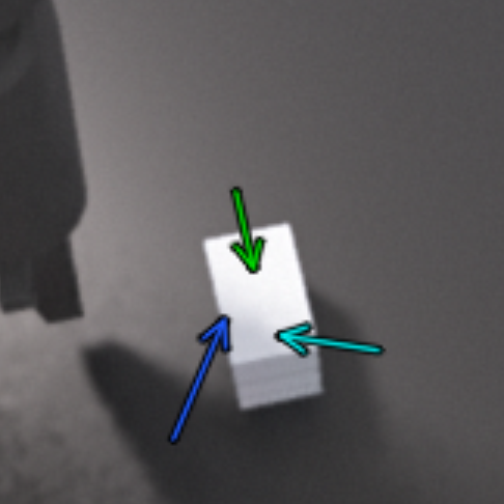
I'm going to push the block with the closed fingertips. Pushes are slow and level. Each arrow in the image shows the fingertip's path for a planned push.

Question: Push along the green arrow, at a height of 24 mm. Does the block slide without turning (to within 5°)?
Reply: Yes
